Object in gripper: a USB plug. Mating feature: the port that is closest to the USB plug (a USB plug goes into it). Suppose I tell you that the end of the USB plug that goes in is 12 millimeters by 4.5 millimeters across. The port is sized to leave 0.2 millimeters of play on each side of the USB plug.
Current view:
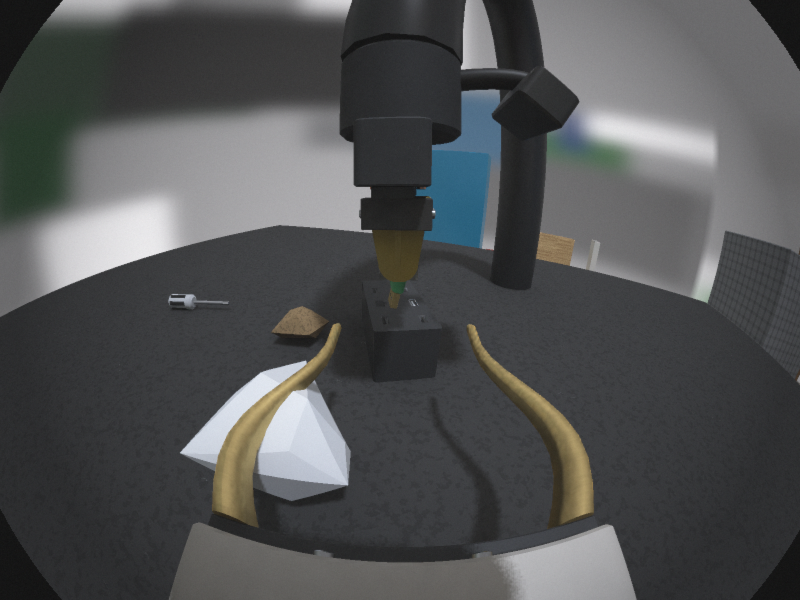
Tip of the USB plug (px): [392, 304]
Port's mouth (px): [385, 320]
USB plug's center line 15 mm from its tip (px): [397, 284]
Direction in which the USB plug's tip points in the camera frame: [-0.24, 0.87, 0.43]
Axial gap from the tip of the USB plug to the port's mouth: 16.7 mm
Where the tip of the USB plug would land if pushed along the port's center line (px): [391, 326]
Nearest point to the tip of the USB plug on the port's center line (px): [386, 298]
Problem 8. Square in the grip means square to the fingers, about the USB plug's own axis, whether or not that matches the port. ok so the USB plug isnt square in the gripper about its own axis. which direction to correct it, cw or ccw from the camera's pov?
cw
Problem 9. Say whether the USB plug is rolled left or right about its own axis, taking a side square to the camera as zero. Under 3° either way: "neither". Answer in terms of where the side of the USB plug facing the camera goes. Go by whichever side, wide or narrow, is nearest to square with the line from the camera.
Right
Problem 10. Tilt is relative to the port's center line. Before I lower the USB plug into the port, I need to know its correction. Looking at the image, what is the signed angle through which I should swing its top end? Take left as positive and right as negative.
10°
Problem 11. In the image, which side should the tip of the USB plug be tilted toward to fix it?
Right
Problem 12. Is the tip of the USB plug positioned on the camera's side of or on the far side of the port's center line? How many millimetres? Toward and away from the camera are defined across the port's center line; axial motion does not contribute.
Camera's side, 8.9 mm
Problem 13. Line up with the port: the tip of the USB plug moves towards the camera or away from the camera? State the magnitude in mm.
Away, 8.9 mm
